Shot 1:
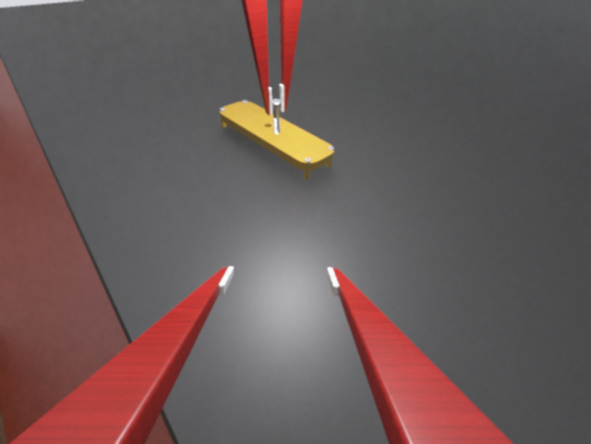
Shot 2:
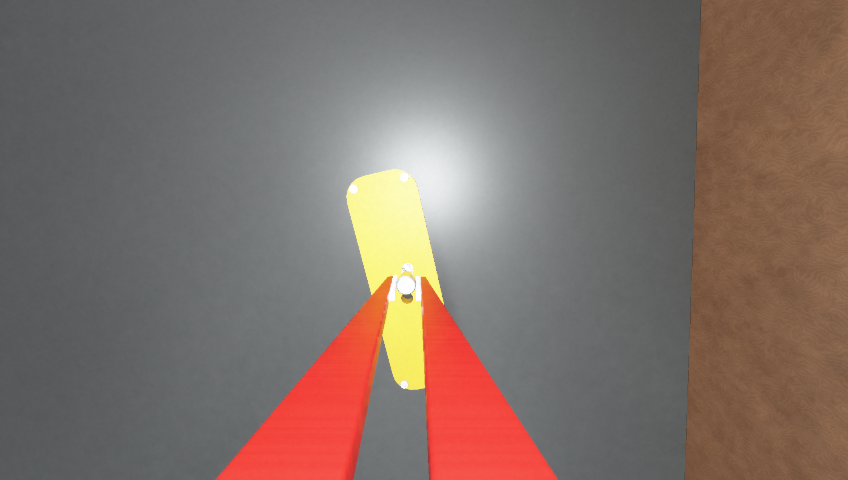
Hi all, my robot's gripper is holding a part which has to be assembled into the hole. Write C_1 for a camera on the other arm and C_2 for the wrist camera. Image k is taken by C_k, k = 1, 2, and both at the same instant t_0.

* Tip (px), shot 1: (276, 132)
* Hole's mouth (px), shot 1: (267, 125)
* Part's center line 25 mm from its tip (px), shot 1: (276, 105)
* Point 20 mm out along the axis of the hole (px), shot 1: (267, 104)
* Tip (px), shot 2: (407, 268)
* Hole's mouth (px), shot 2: (407, 298)
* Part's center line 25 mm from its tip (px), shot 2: (406, 283)
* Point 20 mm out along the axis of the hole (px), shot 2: (405, 312)
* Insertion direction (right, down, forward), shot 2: [0.01, -0.17, 0.99]
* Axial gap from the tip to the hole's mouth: 1.9 mm
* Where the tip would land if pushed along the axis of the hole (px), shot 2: (407, 267)
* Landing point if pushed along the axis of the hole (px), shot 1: (276, 134)

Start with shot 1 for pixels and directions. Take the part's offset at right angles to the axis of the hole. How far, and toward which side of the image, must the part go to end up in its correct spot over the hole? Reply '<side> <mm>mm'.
left 8.2mm

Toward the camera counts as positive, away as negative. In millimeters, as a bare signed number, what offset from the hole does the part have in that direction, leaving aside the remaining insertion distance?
16.4

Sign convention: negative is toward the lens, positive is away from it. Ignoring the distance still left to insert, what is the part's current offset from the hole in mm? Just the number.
-16.4
